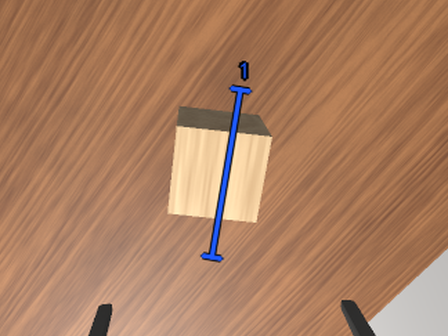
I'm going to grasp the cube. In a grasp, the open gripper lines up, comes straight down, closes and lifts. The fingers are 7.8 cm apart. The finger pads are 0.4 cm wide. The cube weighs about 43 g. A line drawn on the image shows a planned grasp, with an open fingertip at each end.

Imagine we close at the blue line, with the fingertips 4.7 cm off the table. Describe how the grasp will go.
The fingers miss it, and close on air.
